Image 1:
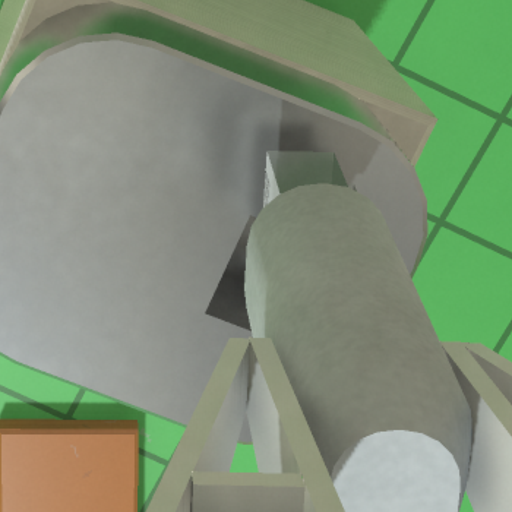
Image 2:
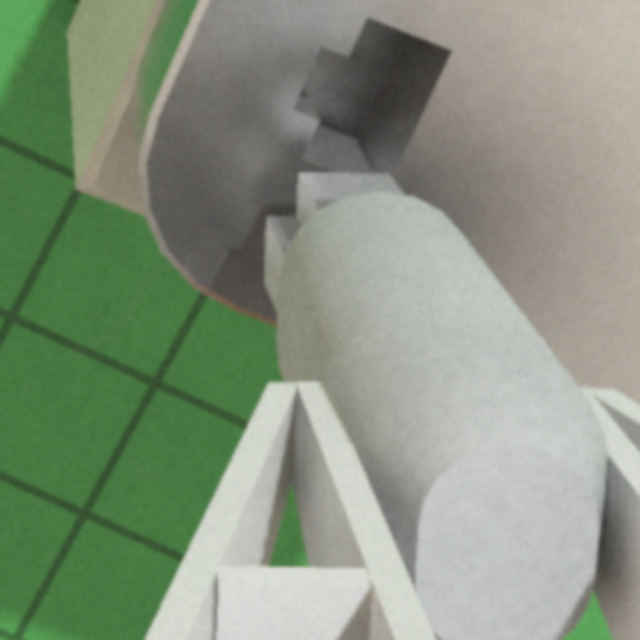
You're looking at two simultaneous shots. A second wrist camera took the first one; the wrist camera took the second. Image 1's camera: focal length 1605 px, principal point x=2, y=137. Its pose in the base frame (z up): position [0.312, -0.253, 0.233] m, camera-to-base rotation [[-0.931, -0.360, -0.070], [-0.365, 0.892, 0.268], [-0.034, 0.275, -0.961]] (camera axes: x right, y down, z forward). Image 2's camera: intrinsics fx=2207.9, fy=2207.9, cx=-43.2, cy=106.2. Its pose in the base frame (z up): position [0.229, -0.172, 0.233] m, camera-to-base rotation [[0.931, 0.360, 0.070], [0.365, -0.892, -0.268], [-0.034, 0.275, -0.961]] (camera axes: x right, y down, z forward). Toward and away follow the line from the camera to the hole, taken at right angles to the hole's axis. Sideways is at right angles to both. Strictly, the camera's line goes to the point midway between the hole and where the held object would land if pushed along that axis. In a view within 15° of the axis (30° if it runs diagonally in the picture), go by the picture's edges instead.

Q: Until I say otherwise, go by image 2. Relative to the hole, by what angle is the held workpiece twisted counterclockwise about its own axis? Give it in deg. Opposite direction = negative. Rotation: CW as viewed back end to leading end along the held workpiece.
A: 21
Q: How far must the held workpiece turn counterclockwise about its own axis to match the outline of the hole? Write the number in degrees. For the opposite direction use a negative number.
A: -21
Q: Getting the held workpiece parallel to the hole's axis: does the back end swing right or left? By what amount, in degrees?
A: 2° left
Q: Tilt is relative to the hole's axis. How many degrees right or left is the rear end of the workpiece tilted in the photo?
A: 2° right.
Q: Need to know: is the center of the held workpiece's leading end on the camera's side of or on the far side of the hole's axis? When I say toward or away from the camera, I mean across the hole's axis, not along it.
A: Far side
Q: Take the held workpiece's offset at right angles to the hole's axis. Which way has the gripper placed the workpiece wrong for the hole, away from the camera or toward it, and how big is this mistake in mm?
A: Away from the camera, 7.4 mm.
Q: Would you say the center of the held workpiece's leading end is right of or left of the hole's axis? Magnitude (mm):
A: 6.8 mm left
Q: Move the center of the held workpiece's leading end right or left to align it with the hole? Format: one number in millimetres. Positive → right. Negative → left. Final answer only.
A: 6.8
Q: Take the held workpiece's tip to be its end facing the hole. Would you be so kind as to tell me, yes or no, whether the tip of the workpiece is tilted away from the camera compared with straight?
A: Yes
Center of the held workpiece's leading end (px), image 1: x=296, y=204
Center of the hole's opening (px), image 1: x=257, y=276
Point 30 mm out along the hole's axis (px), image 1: x=297, y=399
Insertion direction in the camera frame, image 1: [0.03, -0.27, 0.96]
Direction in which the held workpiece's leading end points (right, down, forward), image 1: [0.05, -0.34, 0.94]
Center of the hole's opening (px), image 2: x=376, y=105
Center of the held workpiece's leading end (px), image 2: x=339, y=248
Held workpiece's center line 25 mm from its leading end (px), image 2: x=400, y=359
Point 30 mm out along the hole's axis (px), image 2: x=448, y=239
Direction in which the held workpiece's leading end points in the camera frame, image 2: [0.02, -0.21, 0.98]
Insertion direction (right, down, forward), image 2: [0.03, -0.27, 0.96]
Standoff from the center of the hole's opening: 4.9 mm
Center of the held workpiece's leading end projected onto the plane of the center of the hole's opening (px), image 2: x=331, y=226
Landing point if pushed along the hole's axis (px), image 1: x=289, y=189
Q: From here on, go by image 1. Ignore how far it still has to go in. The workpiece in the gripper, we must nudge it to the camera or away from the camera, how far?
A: Away from the camera, 7.8 mm.
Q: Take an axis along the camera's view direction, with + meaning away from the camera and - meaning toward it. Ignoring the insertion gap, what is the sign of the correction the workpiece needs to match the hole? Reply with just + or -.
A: +
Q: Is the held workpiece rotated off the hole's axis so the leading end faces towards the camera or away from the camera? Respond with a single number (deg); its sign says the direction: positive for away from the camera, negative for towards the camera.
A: -3
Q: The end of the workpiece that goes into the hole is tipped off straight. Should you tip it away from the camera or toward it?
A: away
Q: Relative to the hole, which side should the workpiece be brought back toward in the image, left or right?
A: Left
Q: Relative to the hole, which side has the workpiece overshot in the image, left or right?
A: Right
